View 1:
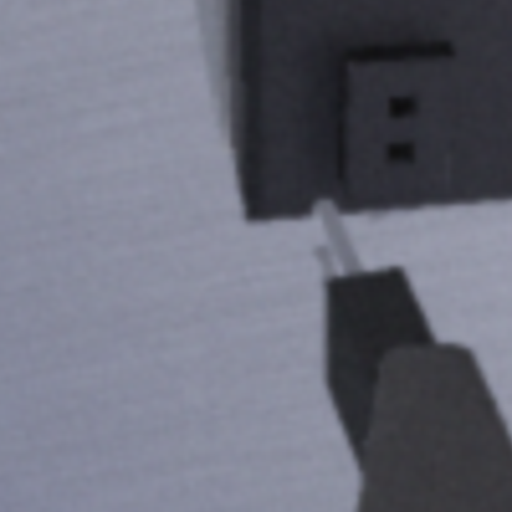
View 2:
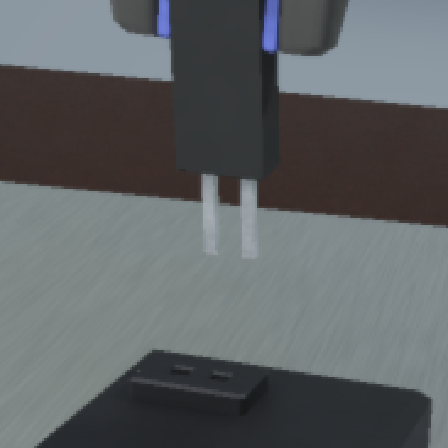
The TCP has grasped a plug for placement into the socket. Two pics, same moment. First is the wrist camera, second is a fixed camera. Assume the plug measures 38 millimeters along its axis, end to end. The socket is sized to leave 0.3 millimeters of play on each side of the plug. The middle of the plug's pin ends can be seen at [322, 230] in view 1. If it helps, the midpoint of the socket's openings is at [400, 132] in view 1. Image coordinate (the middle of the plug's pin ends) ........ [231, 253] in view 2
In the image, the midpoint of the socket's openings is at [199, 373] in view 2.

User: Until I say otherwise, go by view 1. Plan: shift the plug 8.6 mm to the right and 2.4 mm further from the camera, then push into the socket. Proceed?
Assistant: No. Swing the plug's back end 7° to the left and 2° nearer to the camera, pivoting on its tip. Then make that move, and slide it straight in.
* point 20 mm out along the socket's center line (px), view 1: [442, 280]
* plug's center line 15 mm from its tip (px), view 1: [374, 352]
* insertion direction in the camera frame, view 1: [-0.12, -0.65, 0.75]
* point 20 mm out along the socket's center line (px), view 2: [202, 218]
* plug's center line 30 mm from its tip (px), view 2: [223, 20]
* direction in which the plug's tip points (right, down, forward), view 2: [-0.04, 0.88, 0.47]
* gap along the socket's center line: 13.2 mm
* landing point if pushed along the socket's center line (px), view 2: [228, 350]
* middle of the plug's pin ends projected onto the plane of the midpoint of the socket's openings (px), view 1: [300, 135]

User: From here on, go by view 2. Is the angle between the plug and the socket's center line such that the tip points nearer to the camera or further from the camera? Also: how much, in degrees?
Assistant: further, 7°

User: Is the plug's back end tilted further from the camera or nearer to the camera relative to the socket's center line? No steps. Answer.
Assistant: nearer
